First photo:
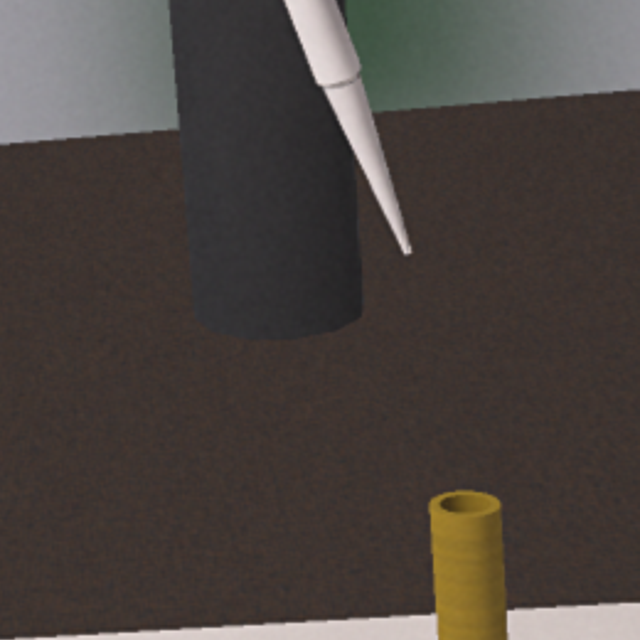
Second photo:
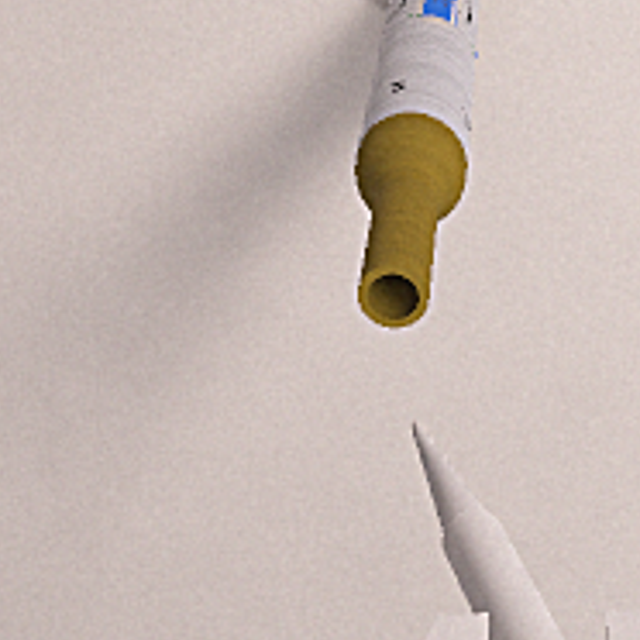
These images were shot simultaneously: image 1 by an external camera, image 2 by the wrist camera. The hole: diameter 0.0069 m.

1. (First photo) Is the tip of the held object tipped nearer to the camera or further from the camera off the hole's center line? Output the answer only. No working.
further
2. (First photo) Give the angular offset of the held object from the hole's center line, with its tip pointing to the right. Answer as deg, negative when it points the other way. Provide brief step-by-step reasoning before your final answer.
Tip at (408, 252)
30 mm back along its center line: (331, 55)
If it were straight, that would be at (394, 35)
The difference has a component of 64.1 px to the left
At about 7.85 px/mm, that's 64.1 / 7.85 = 8.2 mm
Its rear end leans asin(8.2 / 30) = 16° that way, so its tip points to the right
Final answer: +16
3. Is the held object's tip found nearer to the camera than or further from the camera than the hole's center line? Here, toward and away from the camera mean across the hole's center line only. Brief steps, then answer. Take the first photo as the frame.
The first photo: tip at (408, 252), hole at (464, 504)
The second photo: tip at (414, 424), hole at (393, 297)
Let g be the gap along the axis, d the offset away from the first photo's camera, and s the offset to the right in the first photo
s ≈ -5.5 mm
In the first photo it looks 33.4 mm out along the axis: 0.93 g + 0.38 d = 33.4
In the second photo it looks 13.5 mm out along the axis: 0.48 g + 0.85 d + 0.2 s = 13.5
Solving: g = 37.6 mm, d = -4.0 mm
Final answer: nearer
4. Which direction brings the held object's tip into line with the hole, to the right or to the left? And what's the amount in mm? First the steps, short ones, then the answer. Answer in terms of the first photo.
Tip at (408, 252), hole at (464, 504)
Gap along the axis ≈ 37.9 mm
Pushed straight in, it lands at (424, 516)
Its miss has a component of 41.3 px to the left
Scale that way ≈ 7.56 px/mm
Offset = 41.3 / 7.56 = 5.5 mm
Final answer: right, 5.5 mm
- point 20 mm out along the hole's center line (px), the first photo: (457, 367)
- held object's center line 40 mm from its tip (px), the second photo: (507, 605)
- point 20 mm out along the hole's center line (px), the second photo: (382, 376)
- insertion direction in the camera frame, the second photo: [-0.02, -0.57, 0.82]
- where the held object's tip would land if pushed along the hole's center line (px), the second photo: (431, 264)
